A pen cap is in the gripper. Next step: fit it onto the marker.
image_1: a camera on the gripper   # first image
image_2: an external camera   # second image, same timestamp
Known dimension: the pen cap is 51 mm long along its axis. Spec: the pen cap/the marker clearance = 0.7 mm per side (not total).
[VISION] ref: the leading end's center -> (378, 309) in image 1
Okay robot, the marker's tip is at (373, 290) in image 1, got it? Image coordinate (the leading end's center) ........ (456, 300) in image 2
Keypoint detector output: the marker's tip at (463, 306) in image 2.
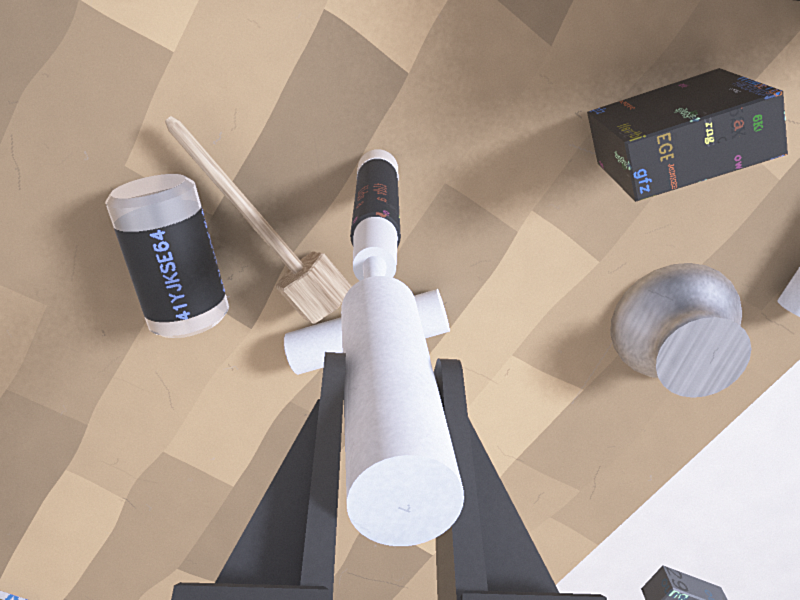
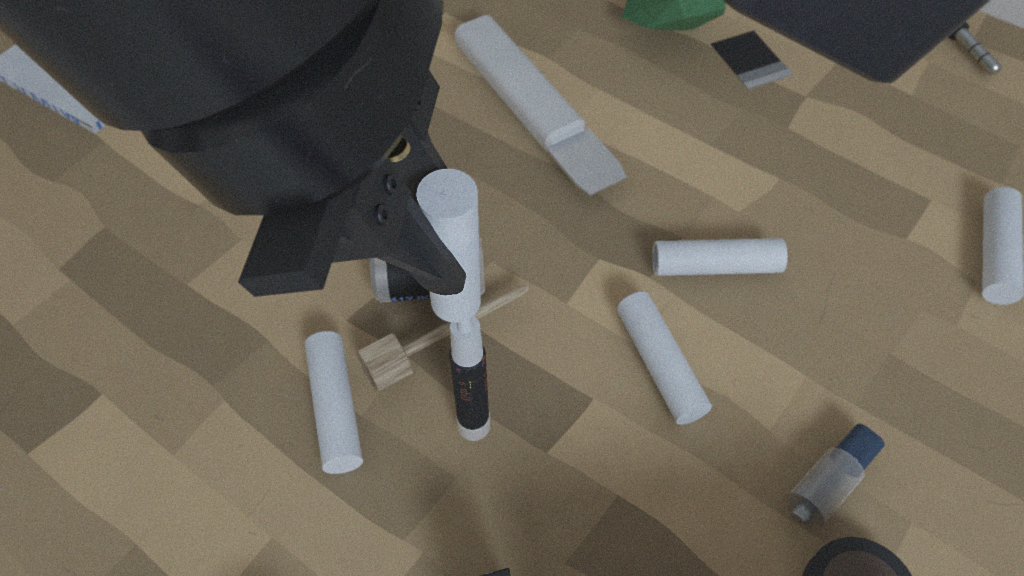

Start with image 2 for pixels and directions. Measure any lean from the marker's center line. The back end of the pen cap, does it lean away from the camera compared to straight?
No

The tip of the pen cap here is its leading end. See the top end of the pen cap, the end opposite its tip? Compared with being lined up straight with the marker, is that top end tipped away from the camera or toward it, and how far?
Toward the camera, 4 degrees.

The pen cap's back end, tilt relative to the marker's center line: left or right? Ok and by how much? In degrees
Right, 1°

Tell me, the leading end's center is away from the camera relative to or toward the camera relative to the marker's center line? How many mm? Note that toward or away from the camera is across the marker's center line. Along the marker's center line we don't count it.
Toward, 0.7 mm

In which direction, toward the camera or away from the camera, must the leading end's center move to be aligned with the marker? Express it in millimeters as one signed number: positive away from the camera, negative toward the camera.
0.7

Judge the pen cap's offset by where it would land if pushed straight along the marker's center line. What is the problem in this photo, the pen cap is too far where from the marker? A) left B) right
A

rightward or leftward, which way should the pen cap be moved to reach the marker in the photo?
rightward

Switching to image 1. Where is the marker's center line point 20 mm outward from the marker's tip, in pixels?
(371, 344)

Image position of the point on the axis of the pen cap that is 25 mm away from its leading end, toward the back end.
(389, 382)

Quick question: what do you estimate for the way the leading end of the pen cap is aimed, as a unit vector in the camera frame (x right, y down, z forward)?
[-0.09, -0.43, 0.90]

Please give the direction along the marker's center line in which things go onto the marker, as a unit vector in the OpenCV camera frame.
[-0.02, -0.46, 0.89]

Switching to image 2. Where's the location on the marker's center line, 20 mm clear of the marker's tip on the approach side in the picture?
(459, 266)

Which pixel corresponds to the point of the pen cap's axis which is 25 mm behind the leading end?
(452, 253)

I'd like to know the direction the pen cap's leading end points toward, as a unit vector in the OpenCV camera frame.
[-0.02, 0.50, 0.87]

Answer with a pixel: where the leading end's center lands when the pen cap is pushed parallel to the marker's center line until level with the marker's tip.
(456, 309)

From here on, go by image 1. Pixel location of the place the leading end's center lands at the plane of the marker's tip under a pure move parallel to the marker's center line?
(379, 298)

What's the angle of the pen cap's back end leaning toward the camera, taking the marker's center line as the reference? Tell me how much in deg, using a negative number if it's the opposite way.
1

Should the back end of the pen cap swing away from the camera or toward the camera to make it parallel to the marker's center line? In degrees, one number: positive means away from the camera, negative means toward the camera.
1

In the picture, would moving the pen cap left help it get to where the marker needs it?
Yes

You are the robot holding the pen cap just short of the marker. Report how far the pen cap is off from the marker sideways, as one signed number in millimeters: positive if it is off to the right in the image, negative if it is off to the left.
+1.1 mm

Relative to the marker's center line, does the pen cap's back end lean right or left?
Right

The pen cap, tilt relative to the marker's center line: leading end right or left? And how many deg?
Left, 4°
